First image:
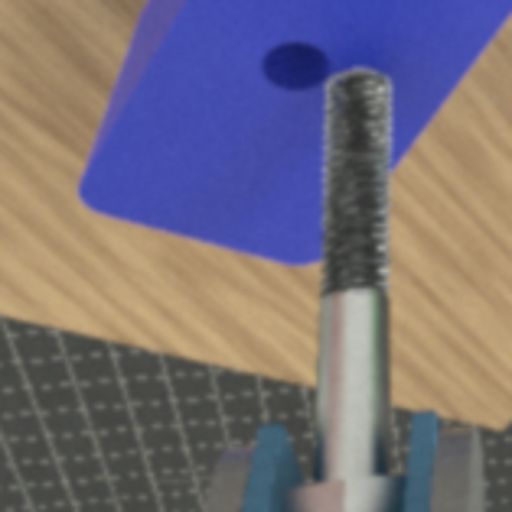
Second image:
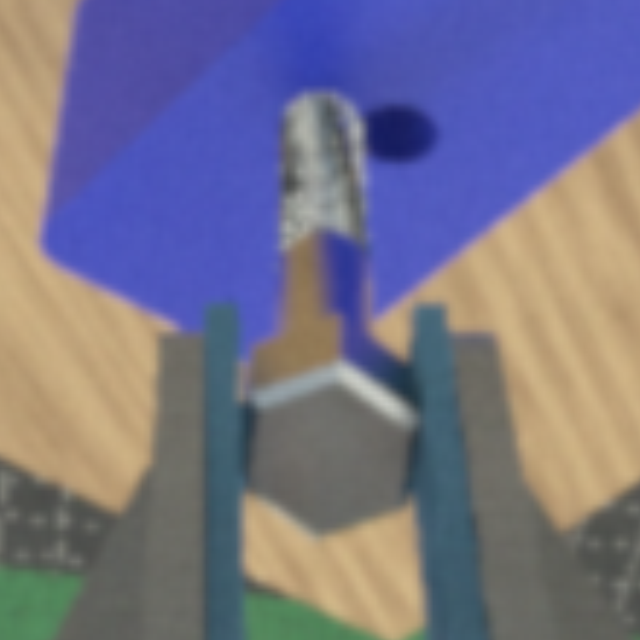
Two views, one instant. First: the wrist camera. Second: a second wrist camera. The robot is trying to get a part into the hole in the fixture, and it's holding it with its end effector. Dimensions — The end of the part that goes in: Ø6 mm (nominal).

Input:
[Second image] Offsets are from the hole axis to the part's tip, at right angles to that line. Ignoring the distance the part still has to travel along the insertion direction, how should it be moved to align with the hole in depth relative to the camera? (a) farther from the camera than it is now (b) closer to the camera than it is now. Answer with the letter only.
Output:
a
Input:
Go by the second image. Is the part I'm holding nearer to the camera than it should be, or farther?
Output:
It's nearer than it should be.
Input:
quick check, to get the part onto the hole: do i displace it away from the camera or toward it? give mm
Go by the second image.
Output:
away from the camera, 1.9 mm
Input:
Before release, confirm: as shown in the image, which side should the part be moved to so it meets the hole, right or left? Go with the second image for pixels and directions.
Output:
Right
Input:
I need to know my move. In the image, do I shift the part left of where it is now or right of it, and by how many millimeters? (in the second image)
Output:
Right of it, 5.6 mm
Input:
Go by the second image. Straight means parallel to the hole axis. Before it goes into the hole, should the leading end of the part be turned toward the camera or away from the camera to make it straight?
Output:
toward
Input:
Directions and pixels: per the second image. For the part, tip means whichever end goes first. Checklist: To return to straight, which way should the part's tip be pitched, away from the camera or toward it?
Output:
The tip should be pitched 22° toward the camera.
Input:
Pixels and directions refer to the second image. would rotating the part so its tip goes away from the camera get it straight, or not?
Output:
no
